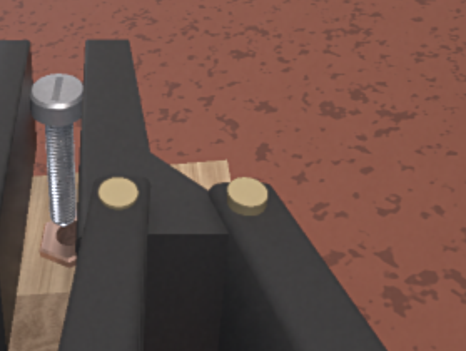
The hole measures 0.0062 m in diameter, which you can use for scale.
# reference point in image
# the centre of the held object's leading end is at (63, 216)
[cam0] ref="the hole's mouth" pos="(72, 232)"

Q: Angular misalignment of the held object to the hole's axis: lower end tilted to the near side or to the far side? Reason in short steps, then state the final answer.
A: Lower end at (63, 216)
20 mm back along its center line: (59, 130)
If it were straight, that would be at (43, 124)
The difference has a component of 8.0 px to the near side
At about 3.15 px/mm, that's 8.0 / 3.15 = 2.5 mm
Its rear end leans asin(2.5 / 20) = 7° that way, so its lower end points to the far side
So: Far side
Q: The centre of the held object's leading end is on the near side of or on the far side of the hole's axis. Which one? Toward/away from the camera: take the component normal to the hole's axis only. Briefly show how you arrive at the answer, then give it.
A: Lower end at (63, 216), hole at (72, 232)
Gap along the axis ≈ 1.5 mm
Pushed straight in, it lands at (64, 222)
Its miss has a component of 11.8 px to the far side
Scale that way ≈ 3.74 px/mm
Offset = 11.8 / 3.74 = 3.2 mm
So: Far side
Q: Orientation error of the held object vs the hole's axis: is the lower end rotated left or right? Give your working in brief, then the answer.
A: Lower end at (63, 216)
20 mm back along its center line: (59, 130)
If it were straight, that would be at (43, 124)
The difference has a component of 14.0 px right
At about 5.79 px/mm, that's 14.0 / 5.79 = 2.4 mm
Its rear end leans asin(2.4 / 20) = 7° that way, so its lower end points left
So: Left
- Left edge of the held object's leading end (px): (50, 218)
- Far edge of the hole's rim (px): (69, 221)
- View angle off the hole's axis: 50°
